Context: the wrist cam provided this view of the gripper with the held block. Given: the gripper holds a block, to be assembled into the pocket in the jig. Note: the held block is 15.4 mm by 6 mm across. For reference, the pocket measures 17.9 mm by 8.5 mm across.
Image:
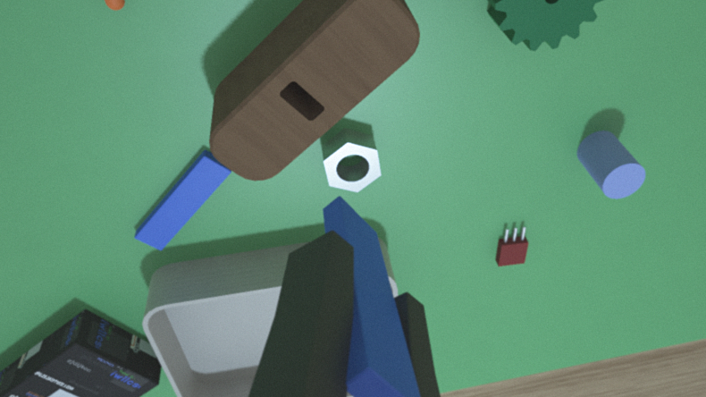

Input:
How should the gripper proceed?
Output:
Tilt the block's tail end 12° away from the viewer, pivoting on its tip. Turn it 3° anticlockwise, as seen from its tail end. Move the block 9 mm to the left and 11 mm away from the viewer. Then slide it straight in.

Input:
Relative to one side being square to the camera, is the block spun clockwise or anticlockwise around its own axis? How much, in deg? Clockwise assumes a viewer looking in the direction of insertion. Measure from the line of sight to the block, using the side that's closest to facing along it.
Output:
31° anticlockwise
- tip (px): [350, 221]
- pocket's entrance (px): [302, 101]
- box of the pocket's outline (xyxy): [277, 79, 326, 122]
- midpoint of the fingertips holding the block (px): [359, 281]
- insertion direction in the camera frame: [-0.14, -0.62, 0.77]
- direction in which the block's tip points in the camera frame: [-0.11, -0.45, 0.88]

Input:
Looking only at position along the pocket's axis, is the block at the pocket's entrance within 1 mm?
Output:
no
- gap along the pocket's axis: 87 mm
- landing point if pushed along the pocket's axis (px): [320, 71]
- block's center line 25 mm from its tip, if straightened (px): [363, 292]
